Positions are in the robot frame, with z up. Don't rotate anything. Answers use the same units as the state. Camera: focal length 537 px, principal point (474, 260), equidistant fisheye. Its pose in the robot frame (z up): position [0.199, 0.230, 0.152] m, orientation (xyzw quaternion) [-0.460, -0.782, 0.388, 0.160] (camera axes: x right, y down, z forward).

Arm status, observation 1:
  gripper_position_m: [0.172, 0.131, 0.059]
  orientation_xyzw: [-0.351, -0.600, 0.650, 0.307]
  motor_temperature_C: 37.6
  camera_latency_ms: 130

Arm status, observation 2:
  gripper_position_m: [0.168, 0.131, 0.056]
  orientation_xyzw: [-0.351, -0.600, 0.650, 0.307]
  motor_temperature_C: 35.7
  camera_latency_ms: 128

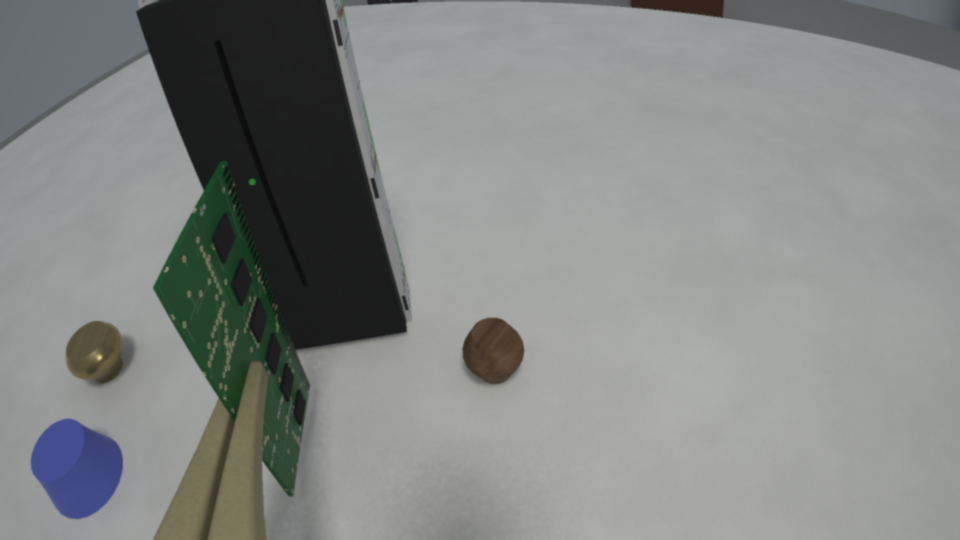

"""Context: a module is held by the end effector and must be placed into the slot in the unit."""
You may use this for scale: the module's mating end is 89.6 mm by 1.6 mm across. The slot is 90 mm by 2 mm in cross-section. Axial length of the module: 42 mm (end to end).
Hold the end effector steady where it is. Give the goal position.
[0.168, 0.131, 0.056]

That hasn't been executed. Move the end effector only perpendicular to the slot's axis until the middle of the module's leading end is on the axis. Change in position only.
[0.000, 0.000, 0.022]
